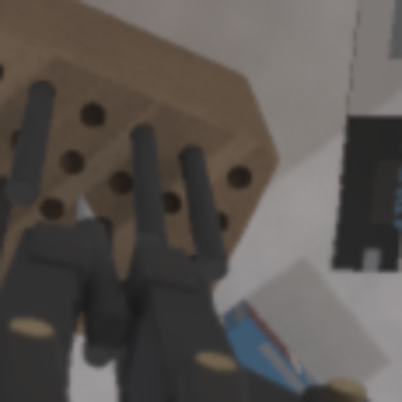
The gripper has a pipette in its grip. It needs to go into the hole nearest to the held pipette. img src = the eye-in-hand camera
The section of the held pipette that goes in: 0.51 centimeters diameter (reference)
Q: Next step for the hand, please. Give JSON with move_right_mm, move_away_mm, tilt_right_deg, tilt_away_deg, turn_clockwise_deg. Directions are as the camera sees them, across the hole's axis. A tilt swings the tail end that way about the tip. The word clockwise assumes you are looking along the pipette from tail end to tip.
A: {"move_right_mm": -2.6, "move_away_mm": 2.9, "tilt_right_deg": -2, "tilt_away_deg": 12, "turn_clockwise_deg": 0}
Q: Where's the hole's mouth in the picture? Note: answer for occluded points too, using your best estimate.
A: (72, 163)
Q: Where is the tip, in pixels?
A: (80, 196)
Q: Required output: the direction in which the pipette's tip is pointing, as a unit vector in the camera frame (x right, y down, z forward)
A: [-0.13, -0.24, 0.96]
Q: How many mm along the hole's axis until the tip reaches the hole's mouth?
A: Hard to tell at this size: about 14 to 46 mm. A closer look would settle it.
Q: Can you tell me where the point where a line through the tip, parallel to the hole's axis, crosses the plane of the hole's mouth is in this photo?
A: (83, 153)
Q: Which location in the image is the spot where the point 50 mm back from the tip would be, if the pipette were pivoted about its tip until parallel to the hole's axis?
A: (74, 284)
